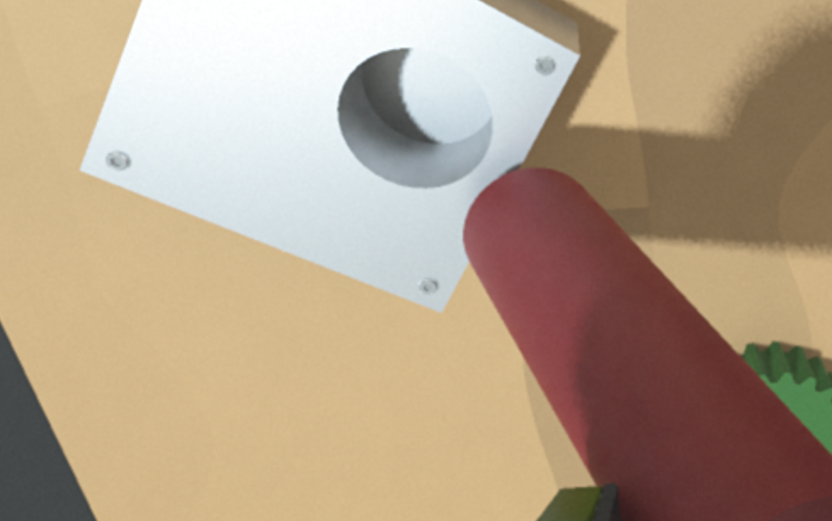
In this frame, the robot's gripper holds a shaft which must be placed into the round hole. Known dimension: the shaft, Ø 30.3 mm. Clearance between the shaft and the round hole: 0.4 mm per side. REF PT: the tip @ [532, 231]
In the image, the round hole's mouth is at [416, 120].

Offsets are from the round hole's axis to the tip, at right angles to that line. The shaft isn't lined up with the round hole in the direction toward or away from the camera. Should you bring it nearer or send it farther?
Nearer
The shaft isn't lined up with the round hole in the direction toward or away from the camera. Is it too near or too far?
Too far
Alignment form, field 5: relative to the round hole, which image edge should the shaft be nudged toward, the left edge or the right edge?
Left edge
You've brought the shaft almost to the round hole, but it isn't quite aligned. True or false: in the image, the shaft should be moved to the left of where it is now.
True
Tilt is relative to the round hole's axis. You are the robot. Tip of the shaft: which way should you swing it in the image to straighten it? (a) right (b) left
a
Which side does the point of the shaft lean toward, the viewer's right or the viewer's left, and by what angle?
The viewer's left, 16°
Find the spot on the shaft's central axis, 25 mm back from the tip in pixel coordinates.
[566, 277]
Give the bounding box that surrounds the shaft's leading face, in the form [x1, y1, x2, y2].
[462, 167, 597, 292]
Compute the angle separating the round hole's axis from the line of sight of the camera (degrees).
20
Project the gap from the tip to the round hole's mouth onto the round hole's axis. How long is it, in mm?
7 mm
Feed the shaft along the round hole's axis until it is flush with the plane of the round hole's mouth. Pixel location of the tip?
[533, 219]
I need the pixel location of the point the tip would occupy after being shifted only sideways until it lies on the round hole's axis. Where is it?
[412, 130]
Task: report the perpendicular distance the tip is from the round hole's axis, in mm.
33
